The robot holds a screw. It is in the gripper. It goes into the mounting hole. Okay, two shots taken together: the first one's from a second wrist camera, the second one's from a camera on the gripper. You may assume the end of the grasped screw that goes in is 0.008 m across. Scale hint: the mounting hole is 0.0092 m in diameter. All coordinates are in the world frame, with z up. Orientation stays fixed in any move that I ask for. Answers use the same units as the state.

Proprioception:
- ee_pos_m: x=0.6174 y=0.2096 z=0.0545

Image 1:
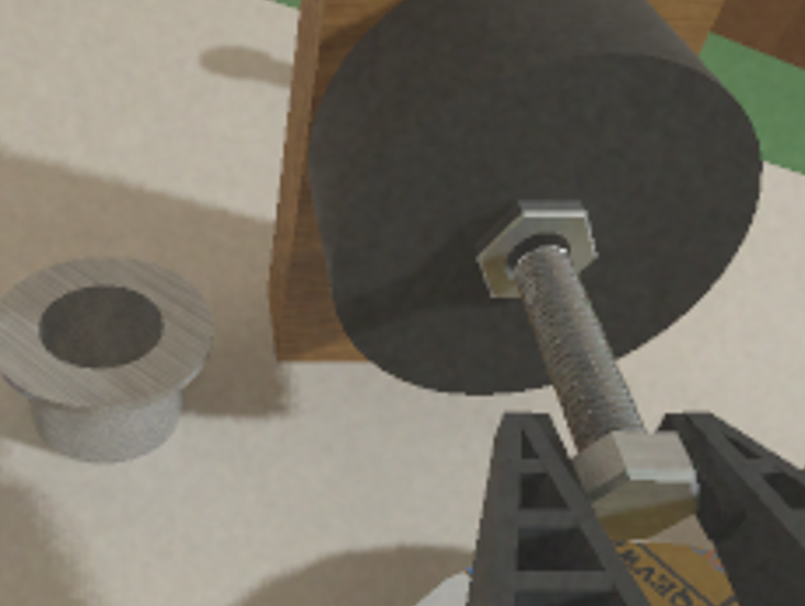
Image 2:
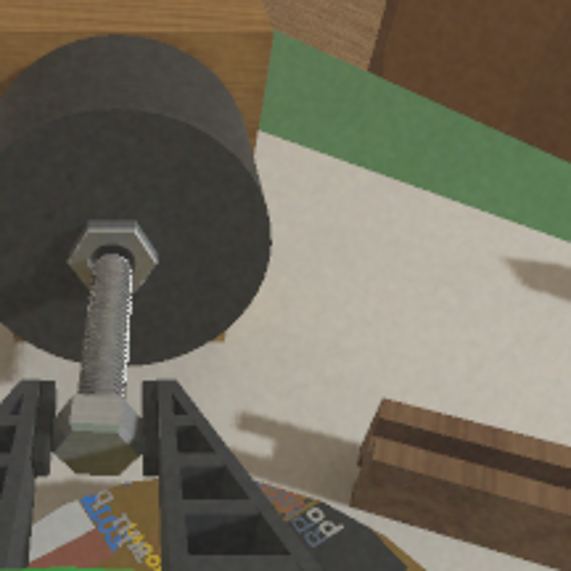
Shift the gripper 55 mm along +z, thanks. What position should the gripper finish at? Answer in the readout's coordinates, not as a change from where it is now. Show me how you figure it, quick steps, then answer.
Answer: Now at x=0.6174 y=0.2096 z=0.0545
Move by x=0.0000 y=0.0000 z=0.0550
x: 0.6174 + 0.0000 = 0.6174
y: 0.2096 + 0.0000 = 0.2096
z: 0.0545 + 0.0550 = 0.1095
Answer: x=0.6174 y=0.2096 z=0.1095
